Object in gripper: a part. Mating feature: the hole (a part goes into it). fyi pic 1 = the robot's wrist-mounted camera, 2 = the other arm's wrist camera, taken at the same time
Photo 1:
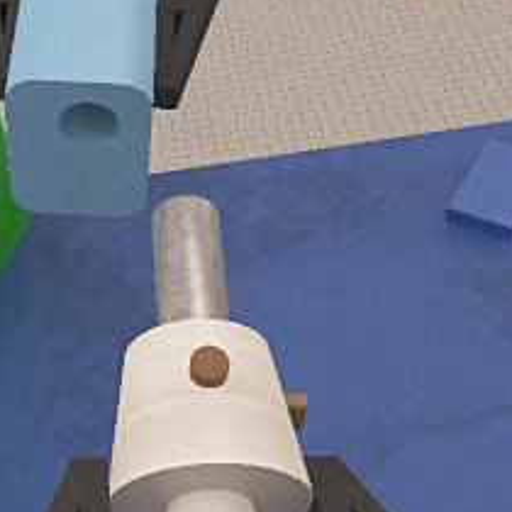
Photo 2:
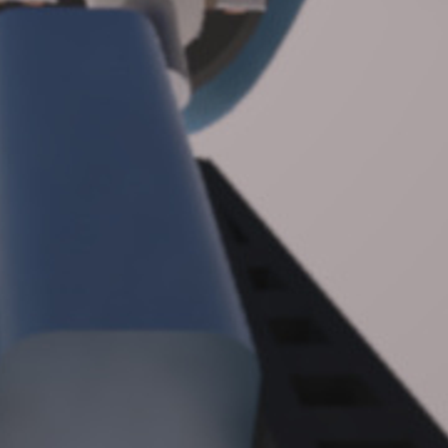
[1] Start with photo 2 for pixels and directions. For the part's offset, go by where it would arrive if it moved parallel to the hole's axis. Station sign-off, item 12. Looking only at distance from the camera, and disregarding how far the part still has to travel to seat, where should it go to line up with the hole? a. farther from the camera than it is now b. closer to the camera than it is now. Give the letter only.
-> b
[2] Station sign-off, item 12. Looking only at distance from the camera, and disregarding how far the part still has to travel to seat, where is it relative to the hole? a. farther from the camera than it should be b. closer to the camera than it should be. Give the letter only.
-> a
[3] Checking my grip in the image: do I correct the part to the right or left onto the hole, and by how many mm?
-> Left, 11 mm
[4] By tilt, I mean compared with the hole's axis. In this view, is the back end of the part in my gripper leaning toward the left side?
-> No
